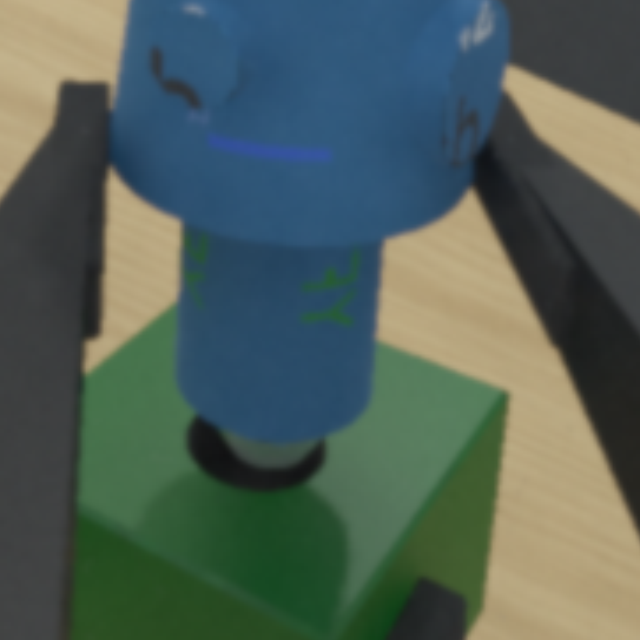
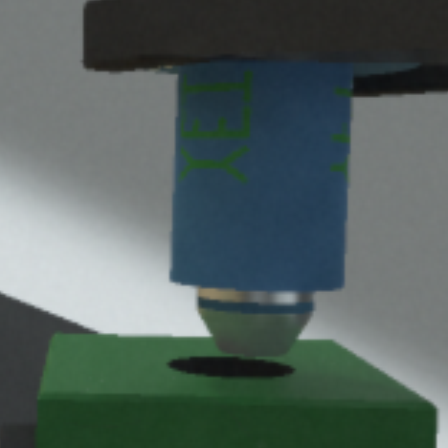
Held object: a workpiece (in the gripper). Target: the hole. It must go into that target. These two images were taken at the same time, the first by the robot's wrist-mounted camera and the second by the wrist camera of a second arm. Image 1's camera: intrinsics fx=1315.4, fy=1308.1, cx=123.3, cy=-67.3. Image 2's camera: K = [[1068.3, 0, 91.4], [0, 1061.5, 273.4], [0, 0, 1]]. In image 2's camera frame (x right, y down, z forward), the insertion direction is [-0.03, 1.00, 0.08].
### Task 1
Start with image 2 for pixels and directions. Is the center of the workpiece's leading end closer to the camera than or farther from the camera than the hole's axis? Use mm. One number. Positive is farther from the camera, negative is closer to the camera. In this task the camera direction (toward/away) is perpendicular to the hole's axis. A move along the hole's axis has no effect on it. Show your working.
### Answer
Image 2: tip at (252, 351), hole at (230, 366)
Image 1: tip at (268, 442), hole at (255, 442)
Let g be the gap along the axis, d the offset away from image 2's camera, and s the offset to the right in image 2
s ≈ 2.8 mm
In image 2 it looks 2.1 mm out along the axis: 0.99 g + 0.17 d = 2.1
In image 1 it looks 1.5 mm across the axis (right is positive): 0.6 d + 0.8 s = 1.5
Solving: g = 2.3 mm, d = -1.2 mm
Final answer: -1.2
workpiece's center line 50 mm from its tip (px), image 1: (293, 40)
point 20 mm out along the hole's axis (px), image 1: (264, 295)
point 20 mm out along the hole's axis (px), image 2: (236, 215)
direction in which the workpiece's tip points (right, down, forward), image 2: [-0.03, 1.00, 0.08]
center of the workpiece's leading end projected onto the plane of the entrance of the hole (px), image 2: (252, 369)
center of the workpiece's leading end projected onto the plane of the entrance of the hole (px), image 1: (267, 459)
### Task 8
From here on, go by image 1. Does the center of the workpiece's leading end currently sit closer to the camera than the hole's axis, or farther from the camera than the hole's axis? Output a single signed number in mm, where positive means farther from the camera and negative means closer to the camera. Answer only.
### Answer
-2.8
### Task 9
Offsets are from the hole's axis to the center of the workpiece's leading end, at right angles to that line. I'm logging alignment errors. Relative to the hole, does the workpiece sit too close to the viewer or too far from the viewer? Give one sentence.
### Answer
It sits too close to the viewer.
